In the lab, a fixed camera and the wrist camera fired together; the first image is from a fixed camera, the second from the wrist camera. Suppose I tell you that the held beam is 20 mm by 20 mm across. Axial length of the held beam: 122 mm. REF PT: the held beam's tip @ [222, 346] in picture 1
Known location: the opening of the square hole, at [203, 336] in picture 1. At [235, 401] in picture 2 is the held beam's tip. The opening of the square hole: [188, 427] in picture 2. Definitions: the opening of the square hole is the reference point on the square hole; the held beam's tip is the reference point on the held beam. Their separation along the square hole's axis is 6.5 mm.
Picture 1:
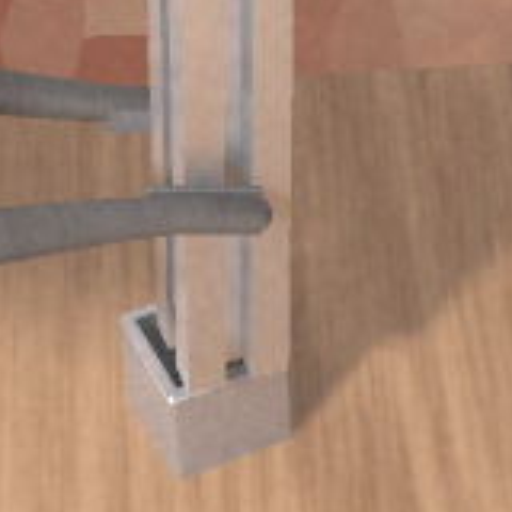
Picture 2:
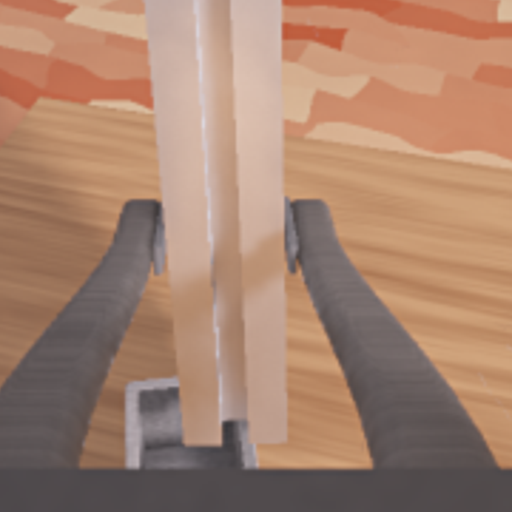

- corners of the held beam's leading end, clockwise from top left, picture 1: [156, 323], [254, 299], [288, 369], [188, 393]
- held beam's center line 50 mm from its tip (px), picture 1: [220, 150]
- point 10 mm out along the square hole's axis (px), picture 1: [201, 300]
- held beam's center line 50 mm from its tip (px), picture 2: [225, 206]
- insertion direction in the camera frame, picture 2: [0.02, 0.86, 0.51]
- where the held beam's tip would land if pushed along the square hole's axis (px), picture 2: [236, 422]
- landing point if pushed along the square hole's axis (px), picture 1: [223, 369]
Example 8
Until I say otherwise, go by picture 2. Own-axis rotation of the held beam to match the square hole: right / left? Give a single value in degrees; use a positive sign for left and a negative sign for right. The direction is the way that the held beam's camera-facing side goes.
-6.2
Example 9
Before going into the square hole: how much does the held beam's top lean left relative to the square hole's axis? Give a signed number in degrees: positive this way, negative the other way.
0.8
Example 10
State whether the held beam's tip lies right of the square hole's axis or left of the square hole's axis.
right
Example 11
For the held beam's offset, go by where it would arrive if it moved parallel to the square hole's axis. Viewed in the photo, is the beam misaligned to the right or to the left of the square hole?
Right
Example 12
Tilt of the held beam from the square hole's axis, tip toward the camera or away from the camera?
toward
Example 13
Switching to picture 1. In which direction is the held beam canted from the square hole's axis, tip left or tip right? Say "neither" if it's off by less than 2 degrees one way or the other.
left
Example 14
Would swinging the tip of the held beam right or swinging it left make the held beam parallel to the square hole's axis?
right
